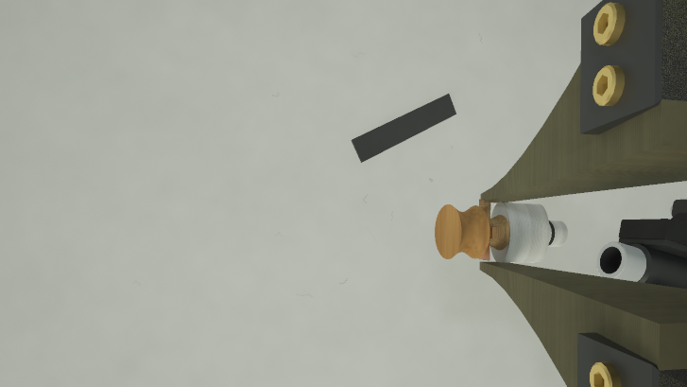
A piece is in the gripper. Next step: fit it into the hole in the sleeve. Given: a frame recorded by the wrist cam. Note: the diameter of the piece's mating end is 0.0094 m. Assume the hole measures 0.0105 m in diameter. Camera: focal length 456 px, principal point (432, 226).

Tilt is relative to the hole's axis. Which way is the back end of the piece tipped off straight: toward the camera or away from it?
The back end is tipped toward the camera.
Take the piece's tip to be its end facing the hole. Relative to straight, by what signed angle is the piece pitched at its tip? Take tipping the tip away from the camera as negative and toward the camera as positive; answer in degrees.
-5°
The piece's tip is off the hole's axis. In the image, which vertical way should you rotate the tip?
Down
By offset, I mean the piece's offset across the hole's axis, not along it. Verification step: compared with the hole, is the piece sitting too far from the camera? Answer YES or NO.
YES
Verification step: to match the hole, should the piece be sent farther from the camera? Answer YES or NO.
NO
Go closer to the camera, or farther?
Closer.
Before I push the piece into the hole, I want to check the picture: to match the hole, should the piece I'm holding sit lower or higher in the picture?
lower
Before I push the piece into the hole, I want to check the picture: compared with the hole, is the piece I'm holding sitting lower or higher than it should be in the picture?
higher
